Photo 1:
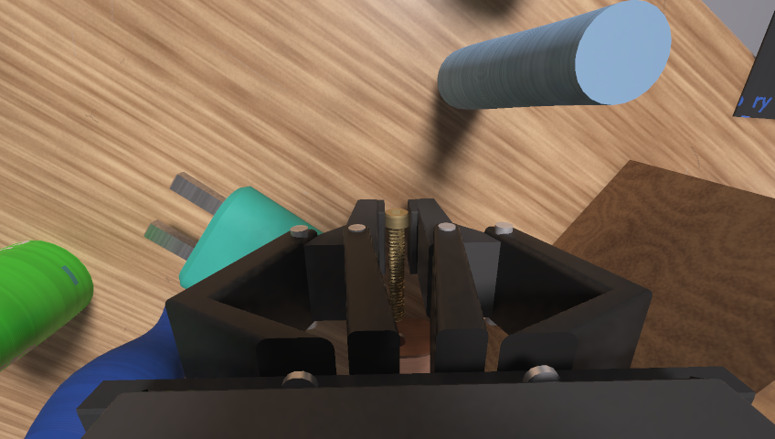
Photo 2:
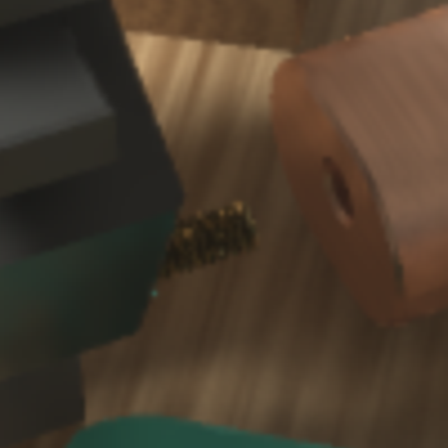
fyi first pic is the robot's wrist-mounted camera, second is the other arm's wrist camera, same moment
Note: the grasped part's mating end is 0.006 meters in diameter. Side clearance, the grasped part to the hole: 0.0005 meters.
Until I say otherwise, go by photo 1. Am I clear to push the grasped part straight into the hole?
No. Shift the grasped part 0.6 mm to the near side. Then slide it straight in.
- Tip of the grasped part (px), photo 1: (396, 317)
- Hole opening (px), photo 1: (396, 339)
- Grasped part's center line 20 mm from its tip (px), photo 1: (396, 273)
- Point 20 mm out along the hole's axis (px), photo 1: (395, 297)
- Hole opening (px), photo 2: (337, 191)
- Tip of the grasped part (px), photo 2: (249, 225)
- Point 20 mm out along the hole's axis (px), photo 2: (169, 250)
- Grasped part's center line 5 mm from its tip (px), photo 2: (206, 239)
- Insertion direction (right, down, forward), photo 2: [0.91, -0.34, 0.26]
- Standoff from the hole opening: 10.6 mm
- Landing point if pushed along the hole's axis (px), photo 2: (337, 194)
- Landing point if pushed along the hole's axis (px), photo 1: (397, 338)
